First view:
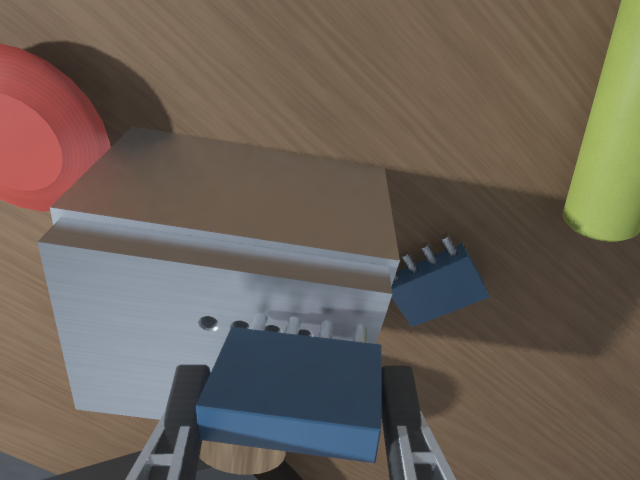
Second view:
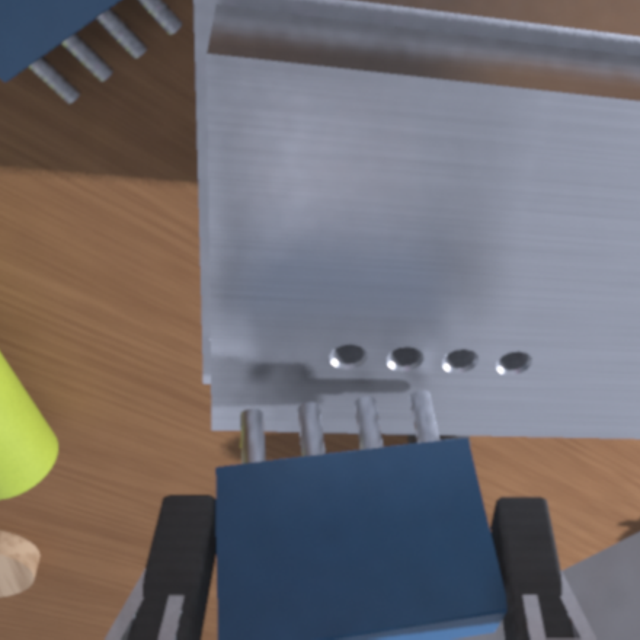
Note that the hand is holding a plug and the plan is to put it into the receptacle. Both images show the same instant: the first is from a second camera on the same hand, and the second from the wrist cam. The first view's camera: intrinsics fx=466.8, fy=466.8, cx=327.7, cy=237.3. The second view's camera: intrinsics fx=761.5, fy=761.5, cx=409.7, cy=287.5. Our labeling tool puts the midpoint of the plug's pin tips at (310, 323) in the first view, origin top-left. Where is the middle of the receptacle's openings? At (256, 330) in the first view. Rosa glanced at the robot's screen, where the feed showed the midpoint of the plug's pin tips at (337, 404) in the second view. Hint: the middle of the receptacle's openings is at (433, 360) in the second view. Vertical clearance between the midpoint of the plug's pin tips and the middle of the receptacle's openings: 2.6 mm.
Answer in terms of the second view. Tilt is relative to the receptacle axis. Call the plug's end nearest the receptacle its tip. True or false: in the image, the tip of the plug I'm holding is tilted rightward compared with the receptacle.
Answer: False

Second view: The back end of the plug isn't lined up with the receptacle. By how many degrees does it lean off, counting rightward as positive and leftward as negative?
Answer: +4°

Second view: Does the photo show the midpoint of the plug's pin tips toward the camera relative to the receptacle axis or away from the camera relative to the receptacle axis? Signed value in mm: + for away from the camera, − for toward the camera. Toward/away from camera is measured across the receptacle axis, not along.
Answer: +4.8

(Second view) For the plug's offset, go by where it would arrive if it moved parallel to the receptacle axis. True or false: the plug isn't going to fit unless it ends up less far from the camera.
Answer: True

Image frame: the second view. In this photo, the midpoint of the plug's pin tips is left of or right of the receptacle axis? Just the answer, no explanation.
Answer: Left

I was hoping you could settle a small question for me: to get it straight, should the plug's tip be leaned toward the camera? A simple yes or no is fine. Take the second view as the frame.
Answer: No

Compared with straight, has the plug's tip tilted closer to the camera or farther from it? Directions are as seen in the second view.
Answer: Closer to the camera.

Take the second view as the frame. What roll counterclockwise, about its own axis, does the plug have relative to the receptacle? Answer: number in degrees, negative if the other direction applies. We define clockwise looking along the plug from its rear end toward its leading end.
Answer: +6

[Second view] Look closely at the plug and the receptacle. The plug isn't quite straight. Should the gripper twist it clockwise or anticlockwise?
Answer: clockwise

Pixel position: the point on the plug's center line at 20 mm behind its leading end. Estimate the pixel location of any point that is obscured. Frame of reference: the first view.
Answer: (297, 385)

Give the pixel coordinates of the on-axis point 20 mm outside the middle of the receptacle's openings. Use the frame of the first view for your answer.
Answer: (242, 397)

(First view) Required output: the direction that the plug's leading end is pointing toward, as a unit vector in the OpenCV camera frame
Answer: [0.10, -0.46, 0.88]

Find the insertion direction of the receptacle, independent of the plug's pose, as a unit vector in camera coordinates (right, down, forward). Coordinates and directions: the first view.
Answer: [0.03, -0.57, 0.82]

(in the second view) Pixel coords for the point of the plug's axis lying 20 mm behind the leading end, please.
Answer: (354, 541)

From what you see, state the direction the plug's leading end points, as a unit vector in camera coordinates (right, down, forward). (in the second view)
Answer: [-0.17, -0.77, 0.61]

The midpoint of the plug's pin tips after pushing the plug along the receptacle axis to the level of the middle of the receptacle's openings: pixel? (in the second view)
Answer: (336, 390)

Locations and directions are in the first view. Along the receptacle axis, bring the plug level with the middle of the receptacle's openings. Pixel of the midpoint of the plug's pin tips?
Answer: (311, 316)

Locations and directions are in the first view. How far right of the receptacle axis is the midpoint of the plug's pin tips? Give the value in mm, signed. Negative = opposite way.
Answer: +12.9
